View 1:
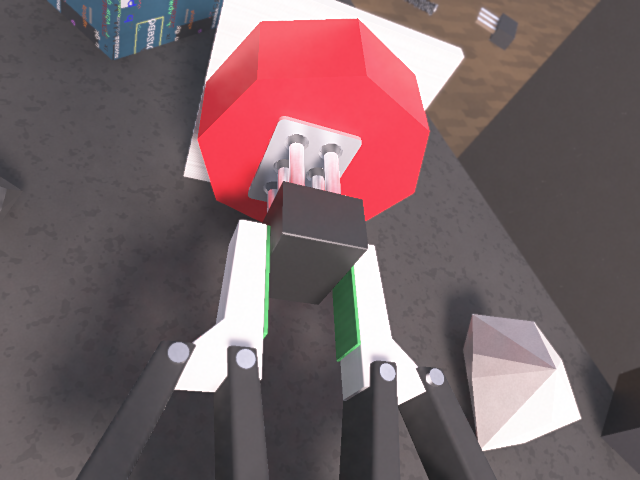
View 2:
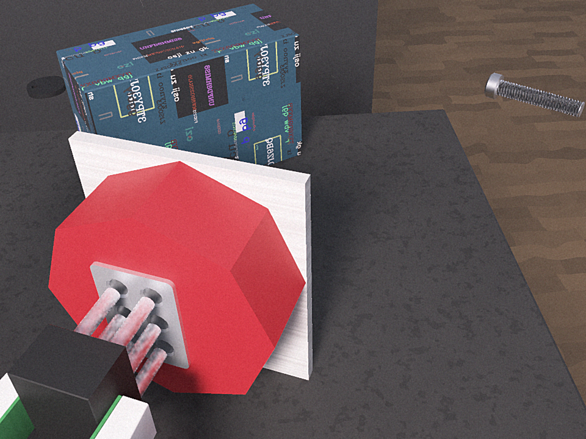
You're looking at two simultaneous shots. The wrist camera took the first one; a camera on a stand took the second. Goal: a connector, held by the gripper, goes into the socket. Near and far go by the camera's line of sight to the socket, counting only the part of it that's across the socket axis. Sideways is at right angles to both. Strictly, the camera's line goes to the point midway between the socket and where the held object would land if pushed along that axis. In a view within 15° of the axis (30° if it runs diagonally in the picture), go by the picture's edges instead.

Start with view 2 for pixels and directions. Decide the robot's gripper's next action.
It's lined up and straight, so push it straight in.

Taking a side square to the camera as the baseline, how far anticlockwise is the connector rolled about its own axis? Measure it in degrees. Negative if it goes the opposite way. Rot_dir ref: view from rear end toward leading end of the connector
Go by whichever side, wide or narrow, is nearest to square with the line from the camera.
+32

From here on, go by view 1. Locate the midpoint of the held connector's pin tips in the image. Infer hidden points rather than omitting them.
(301, 175)

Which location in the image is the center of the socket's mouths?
(301, 171)

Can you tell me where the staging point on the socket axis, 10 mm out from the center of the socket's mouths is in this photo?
(301, 193)

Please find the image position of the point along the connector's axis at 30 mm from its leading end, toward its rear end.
(302, 249)

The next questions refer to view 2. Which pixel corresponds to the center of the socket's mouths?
(141, 319)

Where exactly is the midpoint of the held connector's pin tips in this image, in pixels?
(137, 323)

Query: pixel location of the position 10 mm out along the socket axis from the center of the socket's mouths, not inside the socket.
(124, 342)

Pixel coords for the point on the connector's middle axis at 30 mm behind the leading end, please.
(83, 401)

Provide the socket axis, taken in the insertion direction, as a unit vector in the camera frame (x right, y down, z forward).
[0.34, -0.61, 0.72]

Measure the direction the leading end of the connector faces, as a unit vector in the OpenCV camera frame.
[0.34, -0.61, 0.72]

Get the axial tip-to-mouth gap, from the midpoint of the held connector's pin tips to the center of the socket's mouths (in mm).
2 mm

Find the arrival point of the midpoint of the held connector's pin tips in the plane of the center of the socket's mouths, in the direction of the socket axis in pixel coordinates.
(141, 319)

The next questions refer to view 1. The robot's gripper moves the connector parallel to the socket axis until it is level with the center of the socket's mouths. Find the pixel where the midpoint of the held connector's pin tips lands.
(301, 171)
